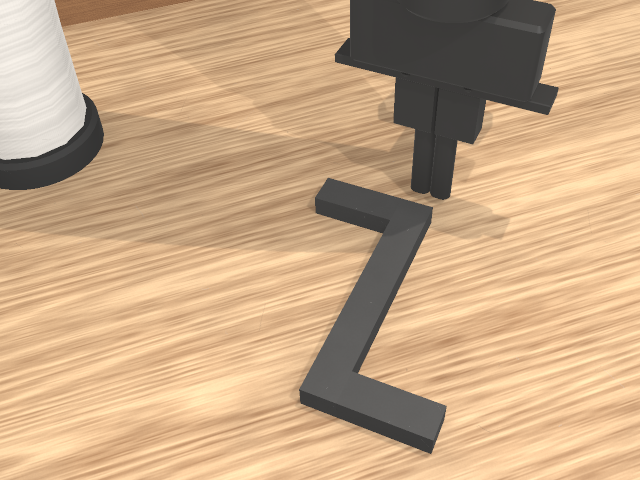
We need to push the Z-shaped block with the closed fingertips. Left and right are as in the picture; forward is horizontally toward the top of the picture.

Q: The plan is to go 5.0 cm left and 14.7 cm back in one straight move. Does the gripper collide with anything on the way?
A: Yes.
